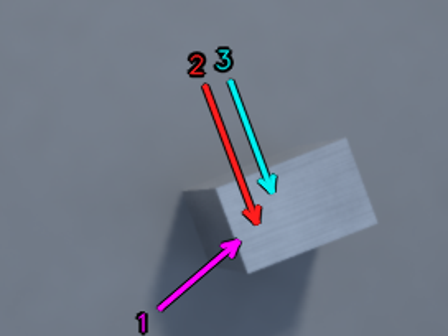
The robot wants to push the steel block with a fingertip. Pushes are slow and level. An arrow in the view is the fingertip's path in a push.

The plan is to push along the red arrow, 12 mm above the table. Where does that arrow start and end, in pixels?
From (205, 86) to (256, 222)

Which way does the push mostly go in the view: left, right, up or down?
down

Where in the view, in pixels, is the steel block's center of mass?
(273, 206)

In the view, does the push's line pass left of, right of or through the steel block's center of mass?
Left of it

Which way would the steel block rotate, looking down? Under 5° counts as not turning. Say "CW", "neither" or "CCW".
CCW
